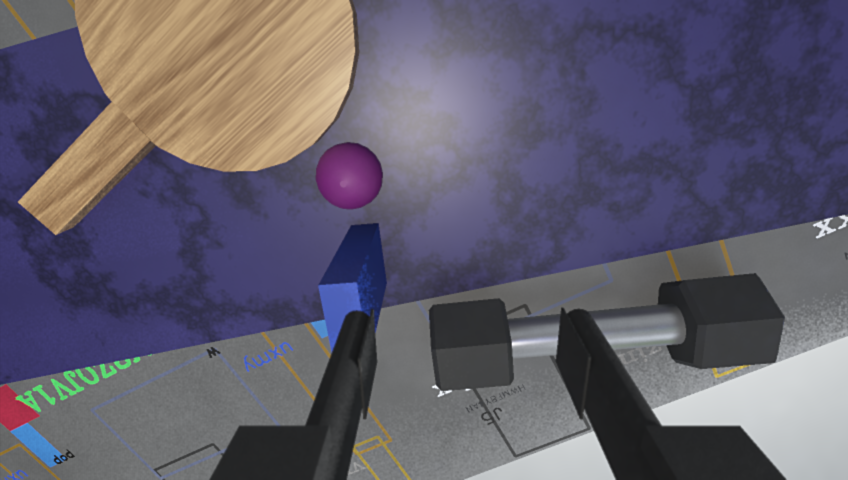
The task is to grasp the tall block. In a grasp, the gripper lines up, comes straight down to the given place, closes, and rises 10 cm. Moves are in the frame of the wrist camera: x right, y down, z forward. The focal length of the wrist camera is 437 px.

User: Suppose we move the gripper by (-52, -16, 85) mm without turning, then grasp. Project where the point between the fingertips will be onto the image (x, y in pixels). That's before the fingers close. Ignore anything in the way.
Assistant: (354, 272)

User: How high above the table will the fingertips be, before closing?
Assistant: 41 mm

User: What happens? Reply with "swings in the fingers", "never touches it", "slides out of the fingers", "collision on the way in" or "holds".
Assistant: holds

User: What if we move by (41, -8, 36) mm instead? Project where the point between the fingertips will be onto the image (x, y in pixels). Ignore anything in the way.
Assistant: (553, 297)

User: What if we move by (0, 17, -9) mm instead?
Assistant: (469, 394)

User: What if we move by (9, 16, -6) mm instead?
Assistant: (494, 388)

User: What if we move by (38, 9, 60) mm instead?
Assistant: (533, 327)

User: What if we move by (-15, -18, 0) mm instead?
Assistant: (424, 282)

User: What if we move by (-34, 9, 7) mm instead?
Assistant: (370, 355)

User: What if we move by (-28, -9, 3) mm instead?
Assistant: (385, 307)

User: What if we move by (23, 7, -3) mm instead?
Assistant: (535, 357)
